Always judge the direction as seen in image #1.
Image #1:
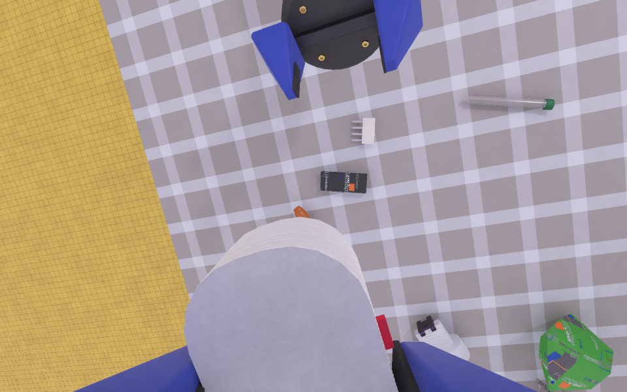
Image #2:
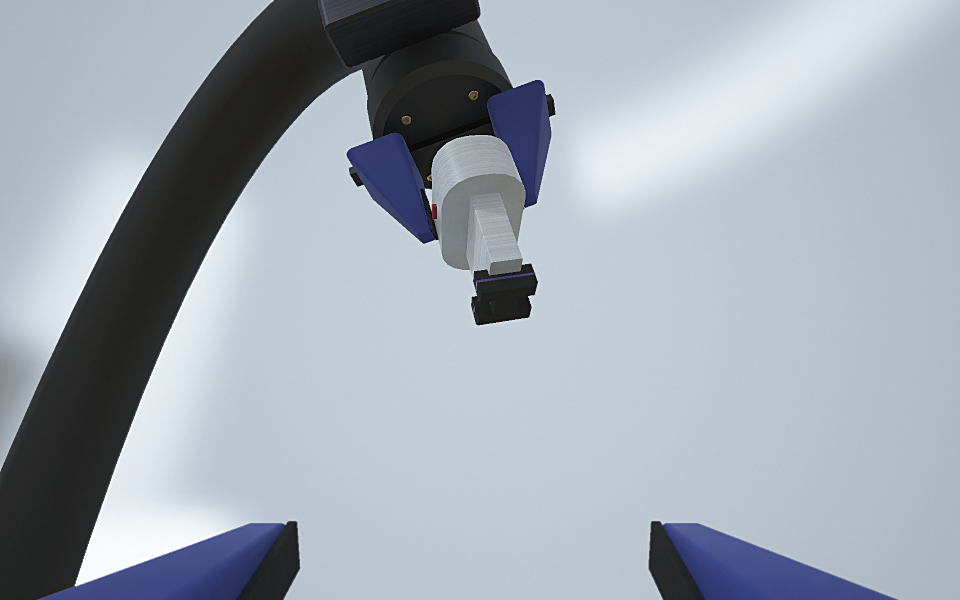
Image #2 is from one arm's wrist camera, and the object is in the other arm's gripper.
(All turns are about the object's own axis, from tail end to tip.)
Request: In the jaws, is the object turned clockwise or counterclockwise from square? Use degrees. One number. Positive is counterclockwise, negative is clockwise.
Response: +17.7
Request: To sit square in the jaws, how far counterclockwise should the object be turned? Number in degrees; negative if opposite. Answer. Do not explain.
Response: -17.7
